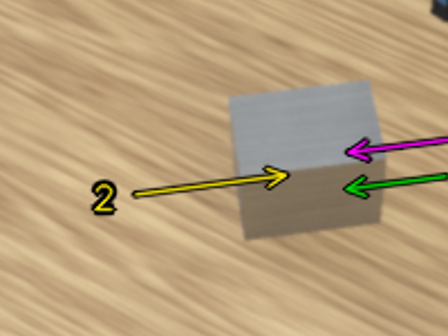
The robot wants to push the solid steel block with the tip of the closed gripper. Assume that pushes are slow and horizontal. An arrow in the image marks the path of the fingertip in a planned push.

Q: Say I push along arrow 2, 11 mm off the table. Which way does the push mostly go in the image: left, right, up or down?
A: right

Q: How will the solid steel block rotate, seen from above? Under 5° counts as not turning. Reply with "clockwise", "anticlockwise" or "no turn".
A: no turn
